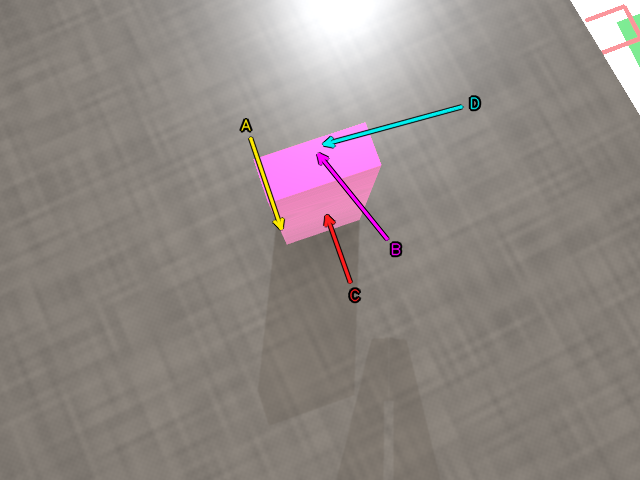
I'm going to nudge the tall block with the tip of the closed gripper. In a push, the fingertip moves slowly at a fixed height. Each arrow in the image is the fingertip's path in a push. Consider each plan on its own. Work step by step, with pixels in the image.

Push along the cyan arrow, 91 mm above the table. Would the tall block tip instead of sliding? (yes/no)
Center of mass: (317, 196)
Path: (461, 106) to (324, 144)
The push is 91 mm up, and the edge of the base is 21 mm past the center of mass.
Tipping takes table friction over about 0.2, and most tables have more.
Answer: yes

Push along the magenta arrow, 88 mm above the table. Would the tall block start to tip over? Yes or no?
Center of mass: (317, 196)
Path: (386, 238) to (318, 154)
The push is 88 mm up, and the edge of the base is 9 mm past the center of mass.
Tipping takes table friction over about 0.1, and most tables have more.
Answer: Yes
